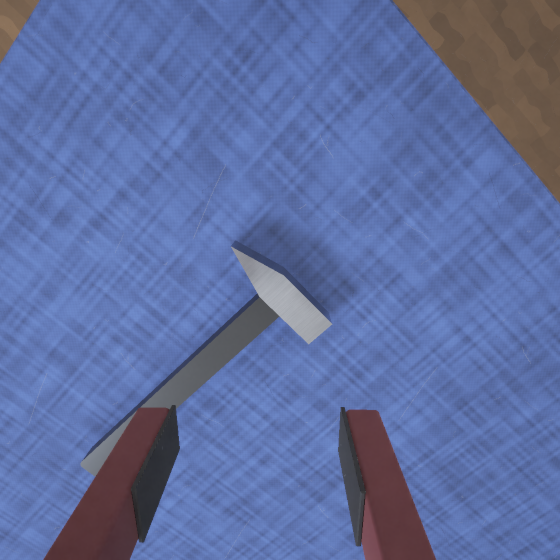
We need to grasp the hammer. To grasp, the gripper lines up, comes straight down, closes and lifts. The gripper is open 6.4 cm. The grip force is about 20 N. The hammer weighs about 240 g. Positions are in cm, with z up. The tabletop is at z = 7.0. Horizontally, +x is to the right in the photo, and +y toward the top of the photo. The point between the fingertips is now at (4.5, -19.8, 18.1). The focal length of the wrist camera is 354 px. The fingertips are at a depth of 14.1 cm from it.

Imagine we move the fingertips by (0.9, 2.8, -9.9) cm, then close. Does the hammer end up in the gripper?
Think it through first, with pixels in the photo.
Open fingertips: (232, 285) and (332, 286)
Their height above the table: 1.2 cm
Way in: clear.
The fingers overlap it by 0.9 cm from their tips.
Width at the pads: 4.0 cm
Once gripped, the pads press on it about 5° from head-on.
Weight: about 240 g
Center of mass: (269, 309), 1.7 cm horizontally from the middle of where it's gripped
The pads can hold that.
Answer: Yes
